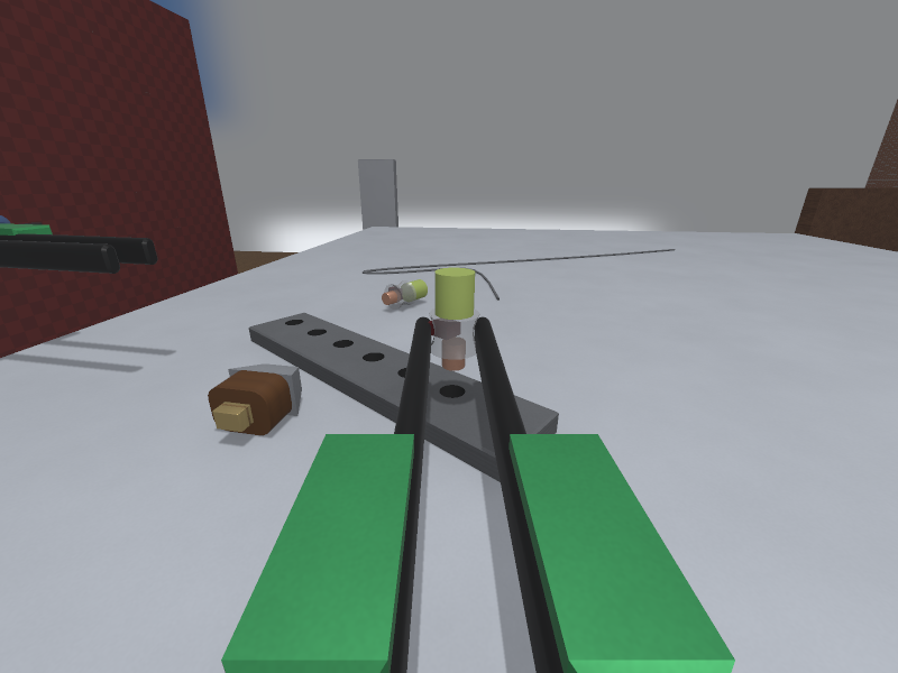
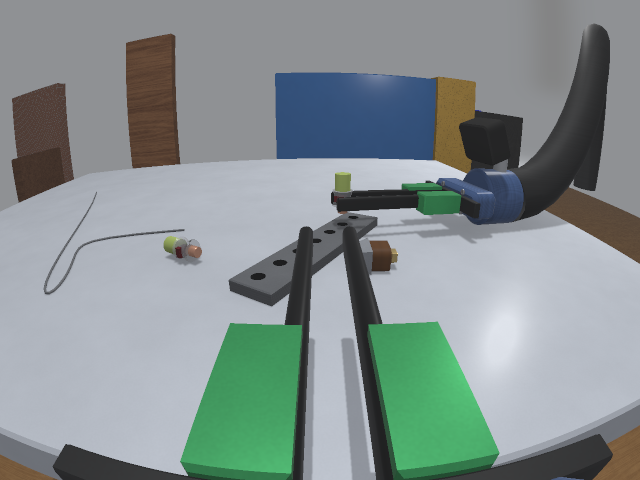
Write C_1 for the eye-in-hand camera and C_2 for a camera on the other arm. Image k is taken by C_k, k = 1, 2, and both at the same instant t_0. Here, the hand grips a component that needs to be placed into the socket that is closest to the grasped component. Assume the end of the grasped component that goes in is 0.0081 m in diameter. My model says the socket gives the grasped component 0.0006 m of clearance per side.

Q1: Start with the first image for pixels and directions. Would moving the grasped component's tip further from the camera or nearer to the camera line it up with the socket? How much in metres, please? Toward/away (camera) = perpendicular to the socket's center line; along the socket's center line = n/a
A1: 0.0000 m
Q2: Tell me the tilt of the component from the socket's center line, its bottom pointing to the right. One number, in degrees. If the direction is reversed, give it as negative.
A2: -0.3
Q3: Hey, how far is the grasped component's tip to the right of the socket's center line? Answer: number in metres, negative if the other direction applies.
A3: +0.0004
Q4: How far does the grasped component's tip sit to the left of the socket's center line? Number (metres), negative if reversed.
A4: -0.0004
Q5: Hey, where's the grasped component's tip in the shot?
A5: [453, 365]
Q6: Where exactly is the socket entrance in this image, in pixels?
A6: [452, 391]
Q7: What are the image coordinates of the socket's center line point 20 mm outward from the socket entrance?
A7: [452, 339]
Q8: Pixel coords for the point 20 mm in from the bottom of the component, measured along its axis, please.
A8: [454, 311]
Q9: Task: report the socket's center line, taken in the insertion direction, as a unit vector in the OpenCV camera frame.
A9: [0.00, 0.93, 0.37]
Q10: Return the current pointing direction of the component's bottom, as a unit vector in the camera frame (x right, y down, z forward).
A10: [0.00, 0.93, 0.36]
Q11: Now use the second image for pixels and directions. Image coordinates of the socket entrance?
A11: [342, 224]
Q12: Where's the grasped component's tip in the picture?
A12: [342, 212]
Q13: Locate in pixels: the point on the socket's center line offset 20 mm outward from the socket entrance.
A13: [342, 201]
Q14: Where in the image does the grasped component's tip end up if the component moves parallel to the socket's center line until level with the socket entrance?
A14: [342, 223]
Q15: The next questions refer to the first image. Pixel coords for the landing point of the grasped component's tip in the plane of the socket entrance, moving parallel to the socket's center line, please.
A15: [453, 391]
